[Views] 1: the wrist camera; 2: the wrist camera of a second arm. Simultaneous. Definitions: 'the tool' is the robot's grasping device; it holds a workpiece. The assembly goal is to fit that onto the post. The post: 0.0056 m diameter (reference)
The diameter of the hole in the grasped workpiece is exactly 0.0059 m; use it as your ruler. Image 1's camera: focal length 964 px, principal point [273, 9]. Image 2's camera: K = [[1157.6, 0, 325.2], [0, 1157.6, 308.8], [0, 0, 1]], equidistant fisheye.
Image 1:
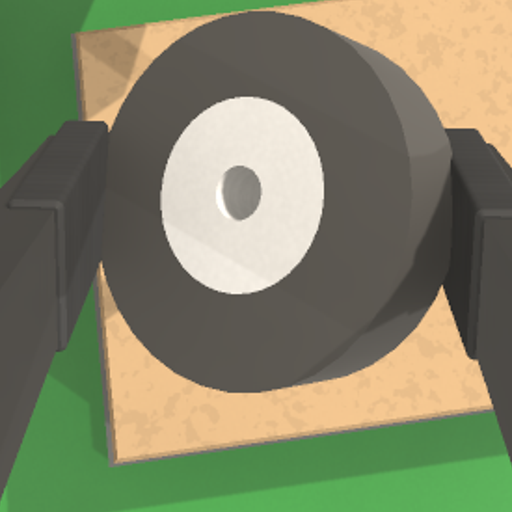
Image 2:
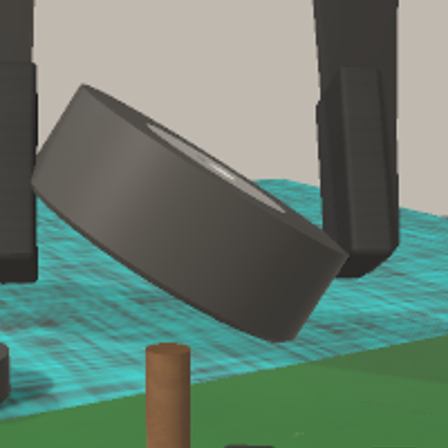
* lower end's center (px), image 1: [300, 201]
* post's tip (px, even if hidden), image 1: [294, 154]
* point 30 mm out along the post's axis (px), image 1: [302, 131]
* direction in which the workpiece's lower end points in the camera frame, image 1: [0.52, 0.23, 0.82]
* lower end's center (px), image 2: [159, 257]
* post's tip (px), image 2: [168, 348]
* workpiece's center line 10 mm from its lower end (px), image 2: [200, 192]
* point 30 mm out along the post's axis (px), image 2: [170, 107]
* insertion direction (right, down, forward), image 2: [-0.04, 0.97, 0.23]
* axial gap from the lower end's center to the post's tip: 10.3 mm
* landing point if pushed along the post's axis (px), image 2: [159, 335]
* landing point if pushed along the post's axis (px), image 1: [298, 203]

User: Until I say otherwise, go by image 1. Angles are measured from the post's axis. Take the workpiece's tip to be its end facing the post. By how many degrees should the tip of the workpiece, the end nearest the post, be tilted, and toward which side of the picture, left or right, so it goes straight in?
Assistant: 31° to the left

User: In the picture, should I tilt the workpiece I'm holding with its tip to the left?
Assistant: Yes

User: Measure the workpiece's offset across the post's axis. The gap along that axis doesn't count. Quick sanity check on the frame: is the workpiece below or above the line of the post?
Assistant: Below

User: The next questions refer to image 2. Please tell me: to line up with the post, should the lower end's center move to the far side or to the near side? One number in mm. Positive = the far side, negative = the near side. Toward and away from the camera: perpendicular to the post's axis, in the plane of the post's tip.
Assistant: -6.3

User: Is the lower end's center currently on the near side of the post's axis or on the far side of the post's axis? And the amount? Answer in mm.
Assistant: far side, 6.3 mm
